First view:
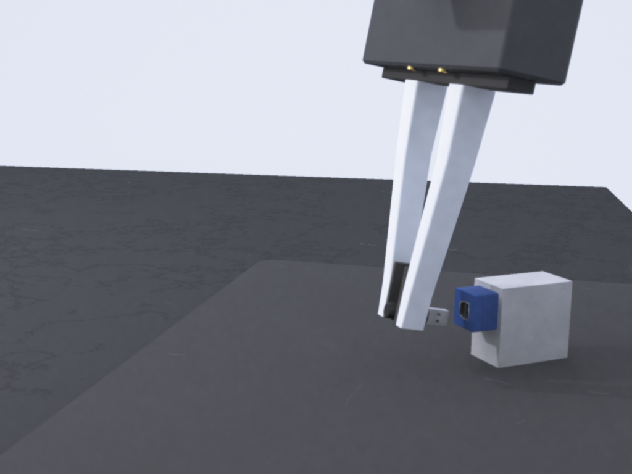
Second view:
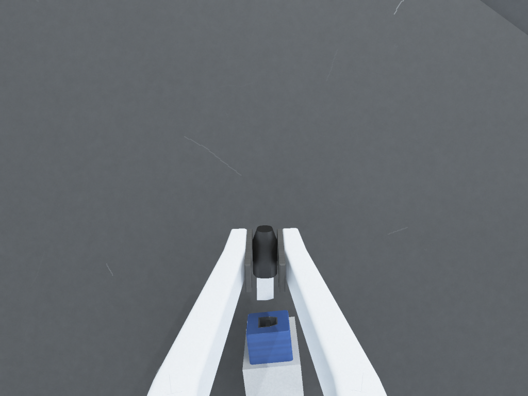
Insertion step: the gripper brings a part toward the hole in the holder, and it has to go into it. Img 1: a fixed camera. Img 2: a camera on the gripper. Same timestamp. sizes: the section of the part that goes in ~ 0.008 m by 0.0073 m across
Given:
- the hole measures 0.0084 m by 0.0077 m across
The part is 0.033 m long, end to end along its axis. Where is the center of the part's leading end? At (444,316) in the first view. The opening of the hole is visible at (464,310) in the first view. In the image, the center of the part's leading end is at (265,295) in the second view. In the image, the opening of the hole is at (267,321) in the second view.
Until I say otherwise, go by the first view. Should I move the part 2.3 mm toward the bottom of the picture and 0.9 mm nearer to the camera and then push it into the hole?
No. That move goes the wrong way. Tilt the part's rear end 12° toward the bottom of the picture and 2° nearer to the camera, pivoting on its leading end. Move the part 2.3 mm toward the top of the picture and 0.9 mm nearer to the camera. Then slide it straight in.

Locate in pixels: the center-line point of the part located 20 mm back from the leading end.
(410,312)

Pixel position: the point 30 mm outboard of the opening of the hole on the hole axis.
(414,315)

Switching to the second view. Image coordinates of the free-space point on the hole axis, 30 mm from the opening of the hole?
(260,258)

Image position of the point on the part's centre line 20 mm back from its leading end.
(264,256)

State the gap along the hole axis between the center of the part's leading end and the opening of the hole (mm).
11.7

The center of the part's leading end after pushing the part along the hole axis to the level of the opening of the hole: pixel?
(268,318)

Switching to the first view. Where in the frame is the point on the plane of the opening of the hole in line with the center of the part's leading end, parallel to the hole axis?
(463,314)
